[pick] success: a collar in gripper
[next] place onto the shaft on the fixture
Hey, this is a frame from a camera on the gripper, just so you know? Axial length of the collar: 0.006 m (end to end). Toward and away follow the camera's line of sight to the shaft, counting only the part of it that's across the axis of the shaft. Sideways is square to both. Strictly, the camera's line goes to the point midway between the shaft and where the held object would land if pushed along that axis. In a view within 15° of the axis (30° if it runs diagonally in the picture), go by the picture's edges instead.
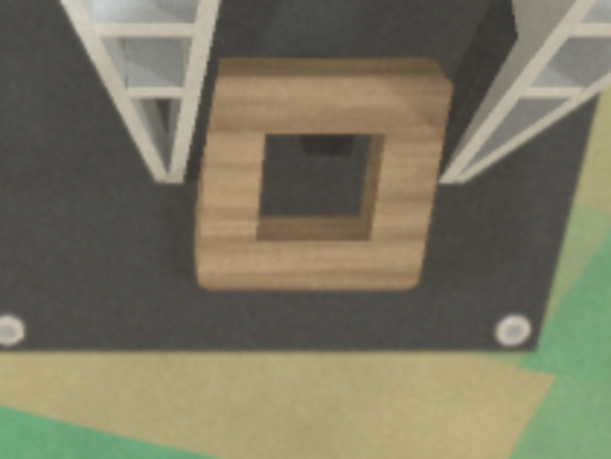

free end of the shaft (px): (331, 133)
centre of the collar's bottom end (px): (310, 166)
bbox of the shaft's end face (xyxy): [305, 111, 357, 155]
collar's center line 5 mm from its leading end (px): (317, 183)
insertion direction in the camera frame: [0.00, -0.54, 0.84]
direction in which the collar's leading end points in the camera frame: [0.00, -0.54, 0.84]
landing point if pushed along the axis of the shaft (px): (297, 132)
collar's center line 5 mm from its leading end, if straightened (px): (317, 183)
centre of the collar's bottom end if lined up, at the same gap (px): (346, 167)

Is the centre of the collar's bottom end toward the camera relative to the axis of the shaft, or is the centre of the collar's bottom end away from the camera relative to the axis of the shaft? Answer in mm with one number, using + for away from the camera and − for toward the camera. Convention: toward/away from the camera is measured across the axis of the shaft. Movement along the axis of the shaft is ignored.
-2.2

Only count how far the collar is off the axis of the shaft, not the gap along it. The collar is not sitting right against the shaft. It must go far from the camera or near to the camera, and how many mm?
Far from the camera, by 2.2 mm.

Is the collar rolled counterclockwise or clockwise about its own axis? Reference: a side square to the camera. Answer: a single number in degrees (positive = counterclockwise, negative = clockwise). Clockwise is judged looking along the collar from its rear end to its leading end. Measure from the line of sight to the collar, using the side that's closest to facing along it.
-24.6
